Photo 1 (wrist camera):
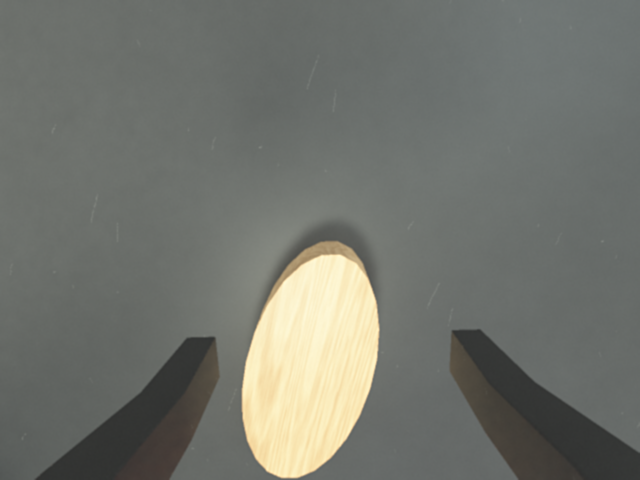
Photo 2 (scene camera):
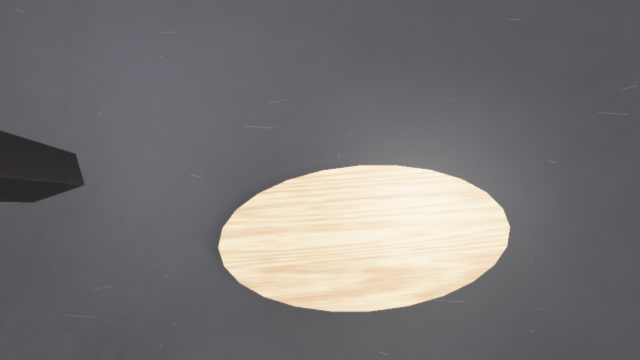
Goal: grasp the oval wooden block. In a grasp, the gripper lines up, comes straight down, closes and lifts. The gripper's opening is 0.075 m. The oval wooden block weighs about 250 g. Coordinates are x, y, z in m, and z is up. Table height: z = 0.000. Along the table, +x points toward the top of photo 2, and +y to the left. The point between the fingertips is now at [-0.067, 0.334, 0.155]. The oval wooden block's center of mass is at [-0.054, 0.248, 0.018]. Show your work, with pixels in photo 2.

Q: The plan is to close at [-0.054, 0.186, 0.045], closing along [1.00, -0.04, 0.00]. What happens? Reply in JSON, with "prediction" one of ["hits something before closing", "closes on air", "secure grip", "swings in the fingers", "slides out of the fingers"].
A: Open fingertips: [474, 306] and [474, 174]
Their height above the table: 0.045 m
Way in: clear.
Between the pads: nothing. They close 0.009 m short of it.
Answer: {"prediction": "closes on air"}
